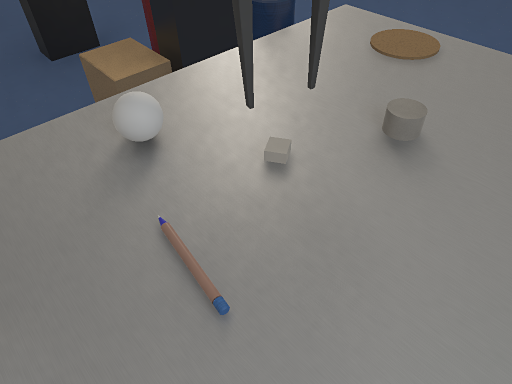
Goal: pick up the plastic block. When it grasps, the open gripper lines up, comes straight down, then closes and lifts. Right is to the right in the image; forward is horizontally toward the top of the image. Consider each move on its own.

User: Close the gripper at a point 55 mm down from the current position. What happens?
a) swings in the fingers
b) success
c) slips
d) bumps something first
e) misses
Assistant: c

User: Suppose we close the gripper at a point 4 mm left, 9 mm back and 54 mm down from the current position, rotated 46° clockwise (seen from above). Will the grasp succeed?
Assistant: Yes

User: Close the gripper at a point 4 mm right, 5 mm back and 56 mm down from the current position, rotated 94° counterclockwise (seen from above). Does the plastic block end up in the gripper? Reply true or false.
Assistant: false

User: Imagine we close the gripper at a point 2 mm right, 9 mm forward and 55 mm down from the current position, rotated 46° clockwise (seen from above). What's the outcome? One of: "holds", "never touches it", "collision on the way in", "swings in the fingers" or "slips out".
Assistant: never touches it

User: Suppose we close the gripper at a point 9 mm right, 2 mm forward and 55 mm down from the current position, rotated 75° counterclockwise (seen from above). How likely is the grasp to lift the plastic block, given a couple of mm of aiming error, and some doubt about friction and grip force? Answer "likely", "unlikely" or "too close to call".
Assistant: unlikely

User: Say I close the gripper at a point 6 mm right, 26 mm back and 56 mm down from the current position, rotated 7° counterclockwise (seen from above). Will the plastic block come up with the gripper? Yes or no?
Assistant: No

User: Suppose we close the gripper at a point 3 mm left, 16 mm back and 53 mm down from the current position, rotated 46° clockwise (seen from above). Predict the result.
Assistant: It's held firmly, and lifts cleanly.

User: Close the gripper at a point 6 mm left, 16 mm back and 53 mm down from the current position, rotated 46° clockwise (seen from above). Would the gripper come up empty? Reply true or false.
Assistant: false

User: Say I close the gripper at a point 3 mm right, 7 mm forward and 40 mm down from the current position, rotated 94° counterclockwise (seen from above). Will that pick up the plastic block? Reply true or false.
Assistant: false

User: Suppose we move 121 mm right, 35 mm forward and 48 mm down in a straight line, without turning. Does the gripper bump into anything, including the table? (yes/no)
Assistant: yes

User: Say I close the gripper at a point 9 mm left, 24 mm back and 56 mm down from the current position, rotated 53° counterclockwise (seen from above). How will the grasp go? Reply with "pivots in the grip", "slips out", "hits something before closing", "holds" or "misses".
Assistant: holds

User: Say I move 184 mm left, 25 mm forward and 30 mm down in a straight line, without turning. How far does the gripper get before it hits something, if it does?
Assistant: About 157 mm
